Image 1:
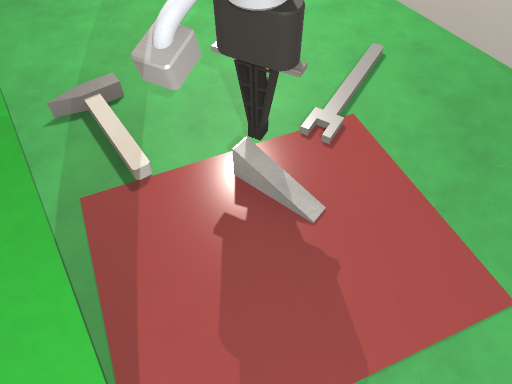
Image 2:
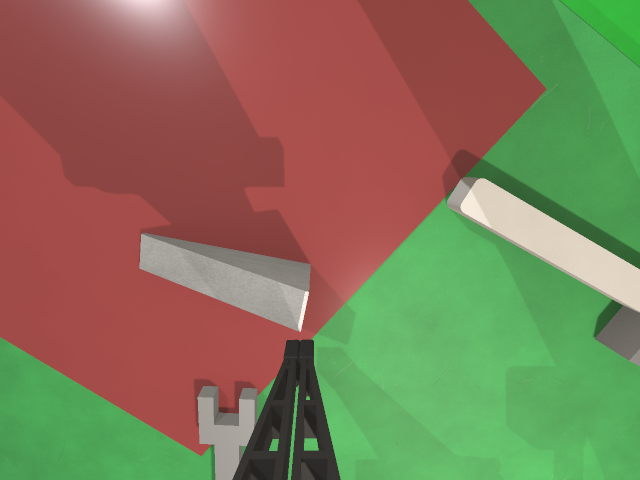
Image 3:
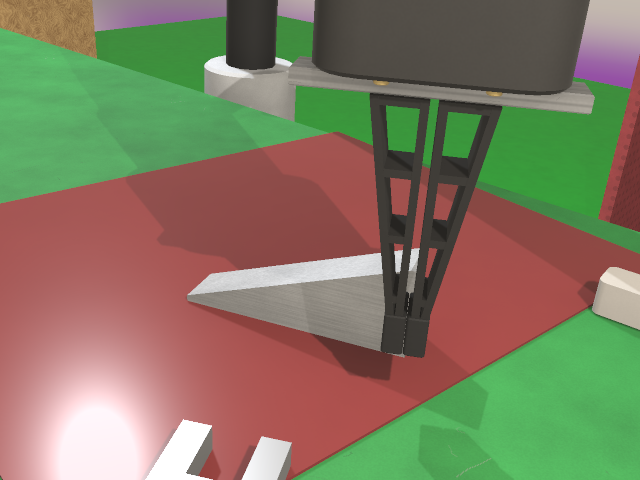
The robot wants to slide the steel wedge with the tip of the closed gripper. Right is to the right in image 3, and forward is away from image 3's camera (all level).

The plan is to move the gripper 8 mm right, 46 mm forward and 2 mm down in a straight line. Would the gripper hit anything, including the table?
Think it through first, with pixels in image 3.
Path of the gripper's tip: (403, 340) to (410, 285)
Height above the table: 26 mm to 24 mm
After 16 mm, a finger hits the steel wedge at (415, 274).
Answer: Yes.
